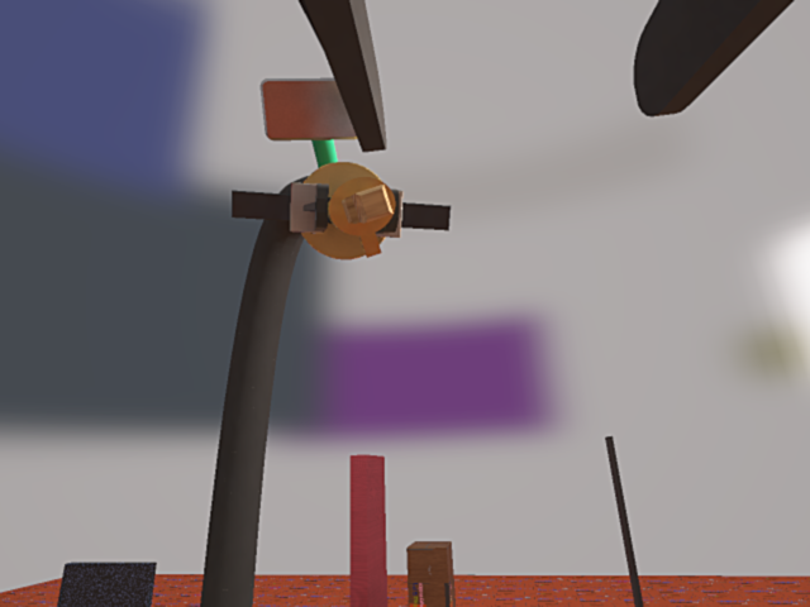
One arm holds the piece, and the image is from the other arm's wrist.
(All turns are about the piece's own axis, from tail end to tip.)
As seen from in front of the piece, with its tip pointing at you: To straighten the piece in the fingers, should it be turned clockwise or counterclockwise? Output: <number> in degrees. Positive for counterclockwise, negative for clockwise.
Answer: -21
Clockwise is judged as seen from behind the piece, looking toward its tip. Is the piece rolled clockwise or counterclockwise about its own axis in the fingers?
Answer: clockwise
